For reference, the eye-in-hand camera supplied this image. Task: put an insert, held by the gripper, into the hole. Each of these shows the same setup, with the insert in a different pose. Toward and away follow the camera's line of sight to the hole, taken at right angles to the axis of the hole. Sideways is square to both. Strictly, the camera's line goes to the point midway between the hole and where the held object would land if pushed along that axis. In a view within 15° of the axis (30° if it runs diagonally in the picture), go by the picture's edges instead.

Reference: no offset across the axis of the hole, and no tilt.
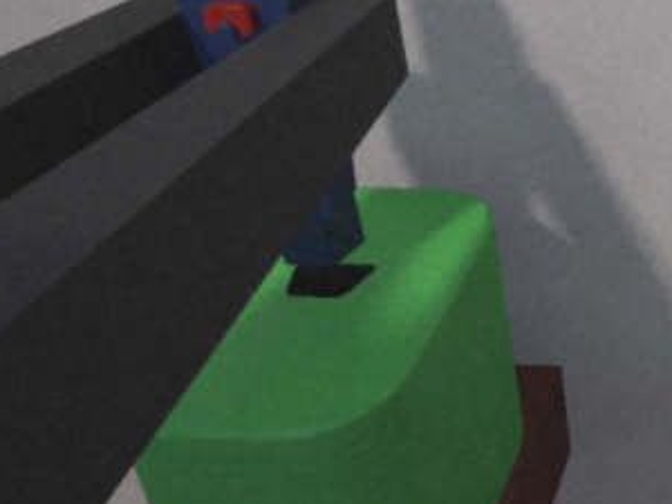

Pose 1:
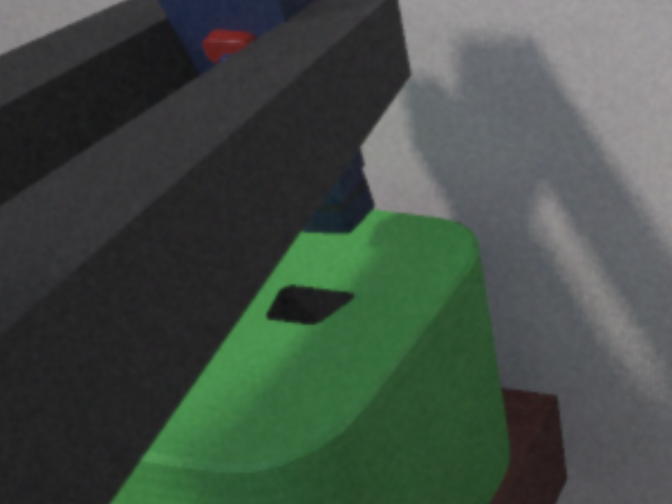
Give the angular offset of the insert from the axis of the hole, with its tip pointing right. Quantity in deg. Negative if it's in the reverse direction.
5.1
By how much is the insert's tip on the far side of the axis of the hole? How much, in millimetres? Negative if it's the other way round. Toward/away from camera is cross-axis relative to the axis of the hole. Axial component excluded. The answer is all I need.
4

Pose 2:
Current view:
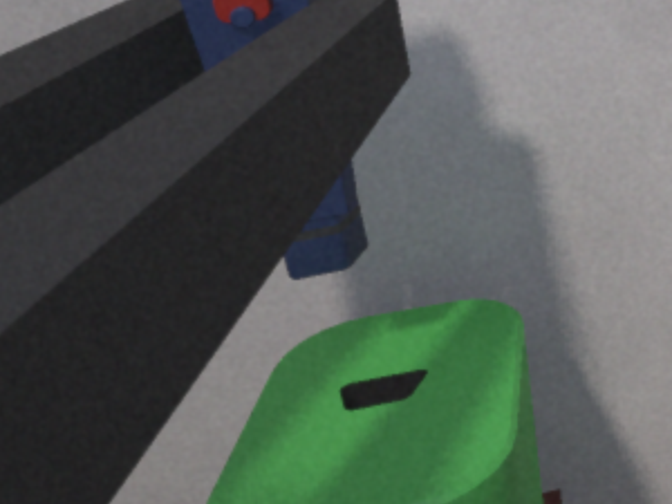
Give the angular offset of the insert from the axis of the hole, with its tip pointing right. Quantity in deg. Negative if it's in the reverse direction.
3.7

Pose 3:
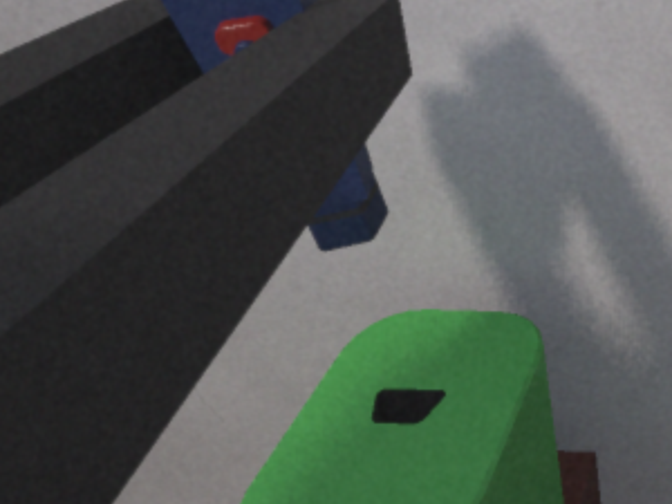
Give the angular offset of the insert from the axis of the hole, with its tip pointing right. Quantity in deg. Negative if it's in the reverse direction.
6.7
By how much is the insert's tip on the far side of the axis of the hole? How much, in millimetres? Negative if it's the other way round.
-1

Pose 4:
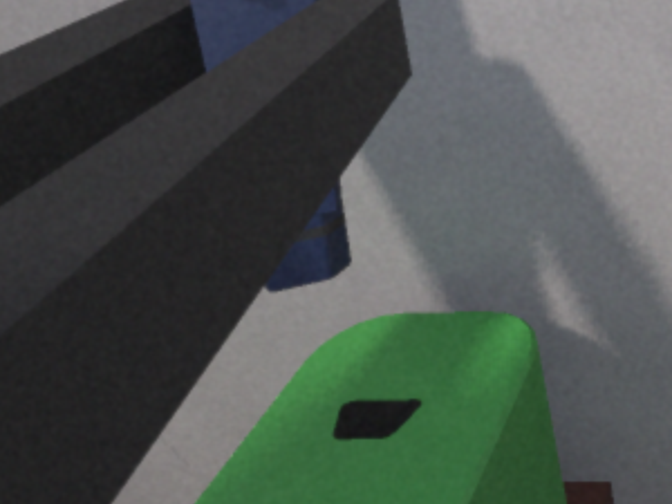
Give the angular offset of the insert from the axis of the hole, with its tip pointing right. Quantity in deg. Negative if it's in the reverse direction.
-5.5
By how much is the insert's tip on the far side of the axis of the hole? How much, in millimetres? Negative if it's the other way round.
-1

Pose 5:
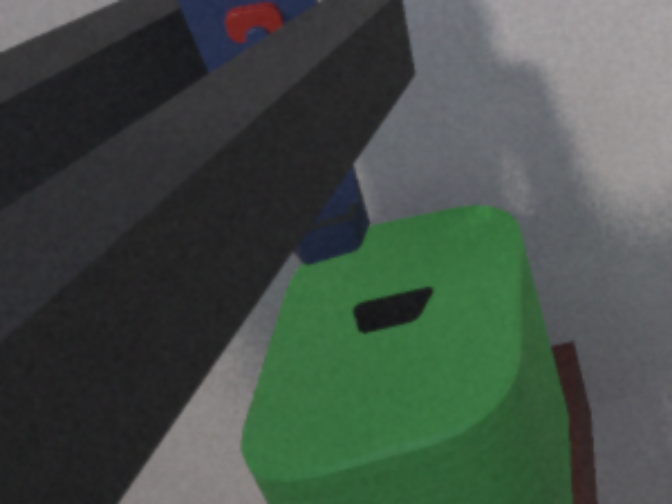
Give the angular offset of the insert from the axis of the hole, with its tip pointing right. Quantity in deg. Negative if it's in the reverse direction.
-2.7

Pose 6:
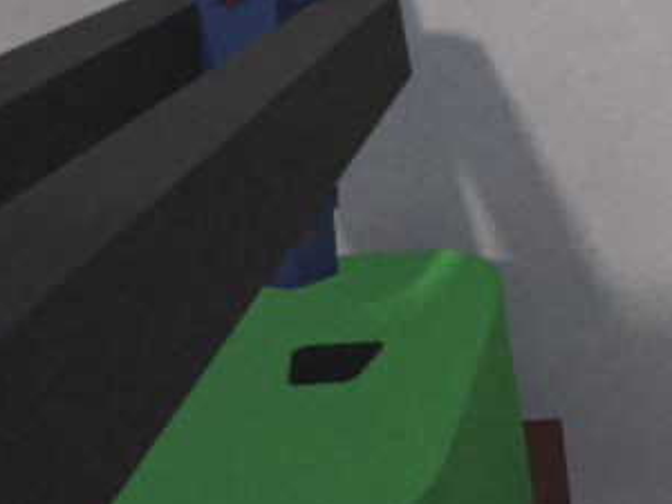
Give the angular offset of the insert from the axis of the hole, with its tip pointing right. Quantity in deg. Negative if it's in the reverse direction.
-7.4
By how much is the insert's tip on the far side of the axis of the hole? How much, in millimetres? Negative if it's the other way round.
3

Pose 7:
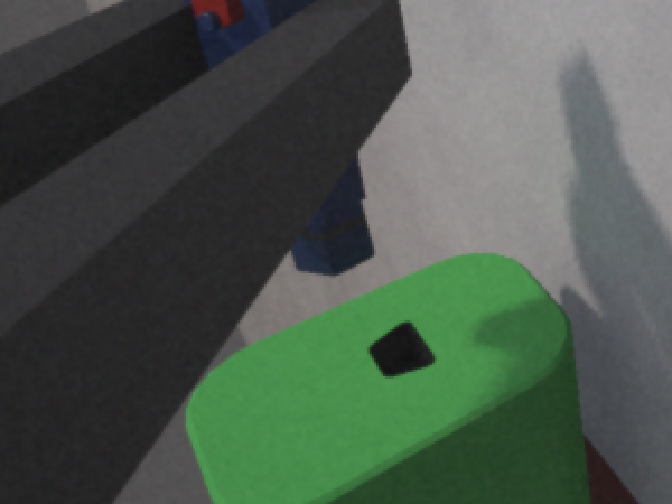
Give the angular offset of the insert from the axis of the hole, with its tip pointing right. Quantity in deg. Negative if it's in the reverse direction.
1.8
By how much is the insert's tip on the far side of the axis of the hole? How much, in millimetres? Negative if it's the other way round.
-1
